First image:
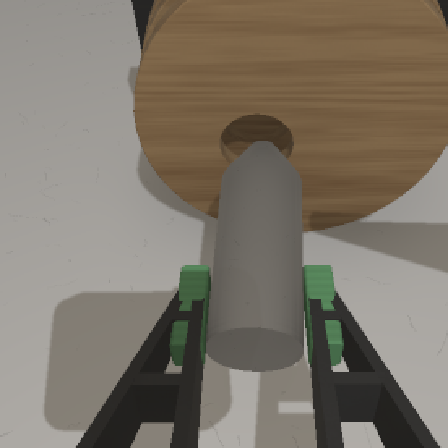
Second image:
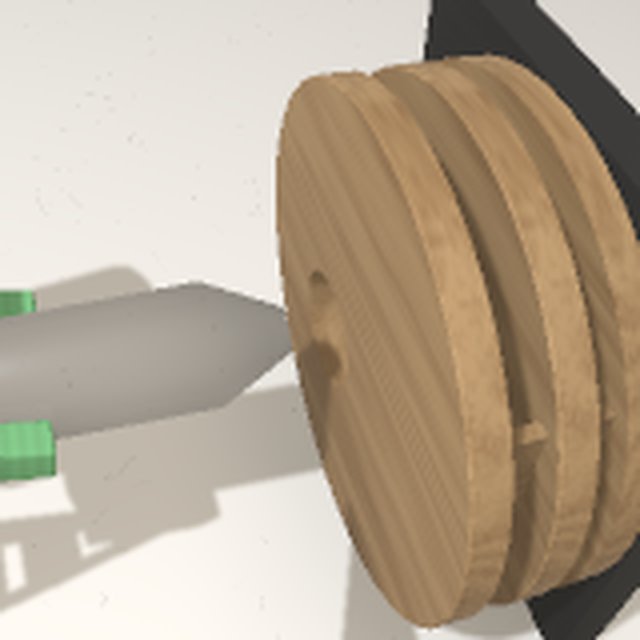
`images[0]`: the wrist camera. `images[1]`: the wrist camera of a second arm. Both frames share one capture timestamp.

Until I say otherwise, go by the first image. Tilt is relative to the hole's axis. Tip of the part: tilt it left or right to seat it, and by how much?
Left by 2°
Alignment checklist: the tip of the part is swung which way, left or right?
right
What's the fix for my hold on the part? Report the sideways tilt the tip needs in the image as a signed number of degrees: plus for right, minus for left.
-2°
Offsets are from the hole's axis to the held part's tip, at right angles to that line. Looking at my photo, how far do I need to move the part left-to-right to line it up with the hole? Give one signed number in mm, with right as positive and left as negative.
-2 mm
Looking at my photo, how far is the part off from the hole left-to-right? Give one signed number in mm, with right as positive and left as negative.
+2 mm
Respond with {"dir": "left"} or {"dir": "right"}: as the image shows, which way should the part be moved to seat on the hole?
{"dir": "left"}
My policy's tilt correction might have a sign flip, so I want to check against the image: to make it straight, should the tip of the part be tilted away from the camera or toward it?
The tip should be tilted away from the camera.
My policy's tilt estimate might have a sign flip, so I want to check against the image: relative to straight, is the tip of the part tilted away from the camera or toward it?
The tip is tilted toward the camera.
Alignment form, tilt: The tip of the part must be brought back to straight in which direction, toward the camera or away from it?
The tip must be brought back 2° away from the camera.
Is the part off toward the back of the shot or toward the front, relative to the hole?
Toward the front
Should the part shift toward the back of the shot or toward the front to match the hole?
Toward the back
